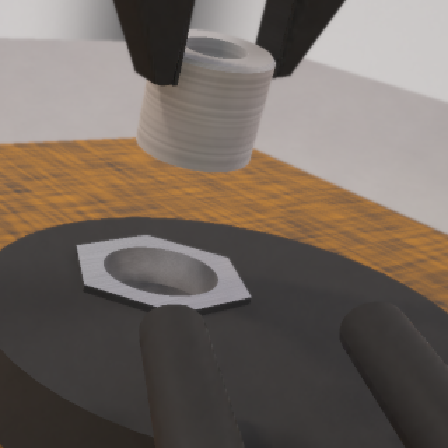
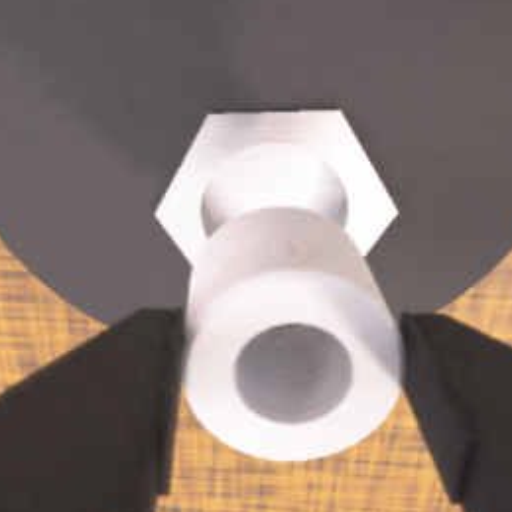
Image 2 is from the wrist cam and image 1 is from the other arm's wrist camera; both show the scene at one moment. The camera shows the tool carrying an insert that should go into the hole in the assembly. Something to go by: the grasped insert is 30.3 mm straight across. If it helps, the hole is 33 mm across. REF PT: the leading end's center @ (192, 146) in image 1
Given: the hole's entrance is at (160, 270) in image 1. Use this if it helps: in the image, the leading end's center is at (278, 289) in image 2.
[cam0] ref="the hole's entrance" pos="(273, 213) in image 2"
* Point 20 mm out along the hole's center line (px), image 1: (172, 204)
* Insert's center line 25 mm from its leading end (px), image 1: (214, 52)
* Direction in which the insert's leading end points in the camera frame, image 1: [-0.15, 0.83, 0.54]
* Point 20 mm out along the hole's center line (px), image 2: (274, 259)
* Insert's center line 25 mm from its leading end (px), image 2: (292, 370)
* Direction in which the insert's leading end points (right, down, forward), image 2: [0.04, -0.40, 0.92]
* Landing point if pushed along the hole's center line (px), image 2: (276, 195)
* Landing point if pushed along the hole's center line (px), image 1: (169, 276)
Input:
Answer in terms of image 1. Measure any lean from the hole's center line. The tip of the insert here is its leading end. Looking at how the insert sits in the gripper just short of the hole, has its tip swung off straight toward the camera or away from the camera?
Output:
Its tip has swung 7° away from the camera.
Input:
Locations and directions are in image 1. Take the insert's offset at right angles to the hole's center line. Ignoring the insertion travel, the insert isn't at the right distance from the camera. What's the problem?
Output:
It's too close to the camera.
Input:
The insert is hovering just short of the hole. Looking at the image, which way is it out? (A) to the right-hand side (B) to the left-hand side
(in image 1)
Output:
A
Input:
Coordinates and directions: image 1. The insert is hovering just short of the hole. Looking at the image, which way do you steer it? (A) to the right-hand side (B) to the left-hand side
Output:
B
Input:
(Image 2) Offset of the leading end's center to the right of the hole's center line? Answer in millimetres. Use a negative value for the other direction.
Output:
1
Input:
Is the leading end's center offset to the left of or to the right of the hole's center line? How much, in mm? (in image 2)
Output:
Right, 1 mm
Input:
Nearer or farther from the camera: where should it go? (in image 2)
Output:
farther
